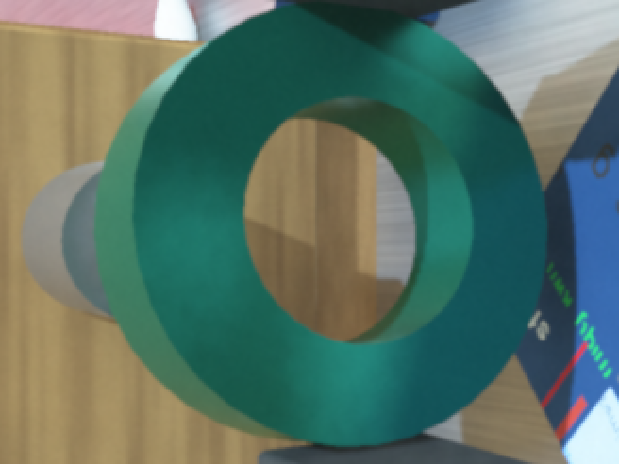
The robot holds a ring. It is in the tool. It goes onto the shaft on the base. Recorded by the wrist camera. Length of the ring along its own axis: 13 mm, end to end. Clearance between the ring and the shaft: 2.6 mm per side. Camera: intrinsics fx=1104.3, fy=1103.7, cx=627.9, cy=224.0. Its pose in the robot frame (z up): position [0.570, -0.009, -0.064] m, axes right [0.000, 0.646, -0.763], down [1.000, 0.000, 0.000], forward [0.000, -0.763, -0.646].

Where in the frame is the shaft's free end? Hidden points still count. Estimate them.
[154, 239]

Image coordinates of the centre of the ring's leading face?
[314, 231]

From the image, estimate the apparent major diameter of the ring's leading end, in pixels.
414

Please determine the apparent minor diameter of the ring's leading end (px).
388

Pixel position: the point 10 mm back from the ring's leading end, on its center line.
[352, 223]

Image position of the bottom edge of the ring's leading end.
[318, 439]

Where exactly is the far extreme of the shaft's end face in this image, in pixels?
[237, 241]

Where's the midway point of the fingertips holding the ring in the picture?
[341, 224]

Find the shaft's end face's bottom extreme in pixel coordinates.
[151, 324]

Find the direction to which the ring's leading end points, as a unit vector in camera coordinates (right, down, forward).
[-0.65, 0.10, 0.76]

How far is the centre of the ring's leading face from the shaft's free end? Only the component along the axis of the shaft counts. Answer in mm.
26 mm

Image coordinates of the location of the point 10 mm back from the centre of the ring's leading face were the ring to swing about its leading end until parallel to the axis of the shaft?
[352, 232]

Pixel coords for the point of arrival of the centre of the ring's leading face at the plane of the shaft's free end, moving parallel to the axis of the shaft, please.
[233, 230]

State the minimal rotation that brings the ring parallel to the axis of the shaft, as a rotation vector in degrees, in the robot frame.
[0, 0, -6]

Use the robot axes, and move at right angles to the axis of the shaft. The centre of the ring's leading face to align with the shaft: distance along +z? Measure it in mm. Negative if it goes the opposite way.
10

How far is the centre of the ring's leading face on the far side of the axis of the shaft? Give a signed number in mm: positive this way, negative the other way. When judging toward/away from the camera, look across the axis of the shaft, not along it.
10

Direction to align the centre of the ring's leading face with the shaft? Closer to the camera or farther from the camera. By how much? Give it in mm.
10 mm closer

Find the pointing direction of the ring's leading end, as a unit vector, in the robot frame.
[0.10, -0.99, 0.00]

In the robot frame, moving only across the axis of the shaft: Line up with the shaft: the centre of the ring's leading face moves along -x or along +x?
+x

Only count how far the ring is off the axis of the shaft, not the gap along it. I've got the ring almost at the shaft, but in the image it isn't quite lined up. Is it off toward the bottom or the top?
top

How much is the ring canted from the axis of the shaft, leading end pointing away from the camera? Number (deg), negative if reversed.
0

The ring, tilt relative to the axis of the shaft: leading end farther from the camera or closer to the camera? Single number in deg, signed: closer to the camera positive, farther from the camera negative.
0

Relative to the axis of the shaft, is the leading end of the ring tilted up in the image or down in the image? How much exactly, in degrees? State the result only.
6 degrees down

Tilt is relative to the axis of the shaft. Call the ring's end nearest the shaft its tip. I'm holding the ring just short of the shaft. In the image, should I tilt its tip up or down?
Up

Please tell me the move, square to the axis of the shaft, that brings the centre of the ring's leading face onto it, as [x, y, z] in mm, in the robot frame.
[1.1, 0.0, 10.5]

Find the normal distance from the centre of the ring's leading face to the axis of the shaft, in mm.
11
